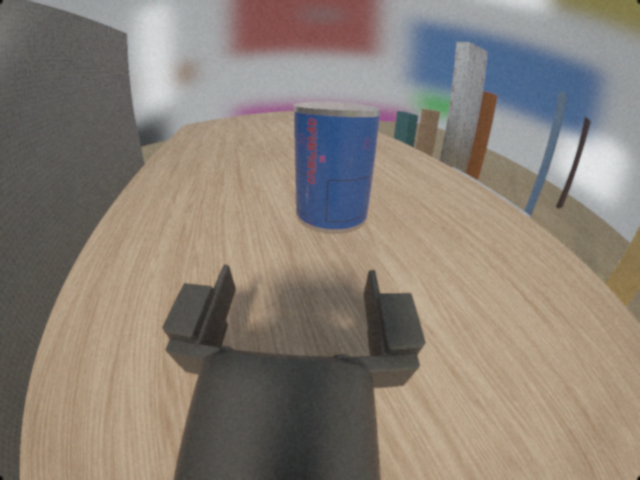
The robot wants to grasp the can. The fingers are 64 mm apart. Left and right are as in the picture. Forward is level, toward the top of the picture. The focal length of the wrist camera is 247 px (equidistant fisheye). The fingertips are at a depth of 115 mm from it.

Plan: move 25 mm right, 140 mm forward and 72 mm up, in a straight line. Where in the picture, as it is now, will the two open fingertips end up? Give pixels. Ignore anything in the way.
(300, 95) and (375, 99)

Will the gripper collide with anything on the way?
Yes

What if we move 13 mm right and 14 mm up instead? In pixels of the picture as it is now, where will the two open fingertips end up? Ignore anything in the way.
(254, 258) and (398, 262)

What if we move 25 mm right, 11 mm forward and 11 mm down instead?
(287, 279) and (403, 282)

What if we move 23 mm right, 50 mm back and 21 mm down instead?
(273, 397) and (421, 394)

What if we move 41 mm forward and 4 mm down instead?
(251, 235) and (355, 238)
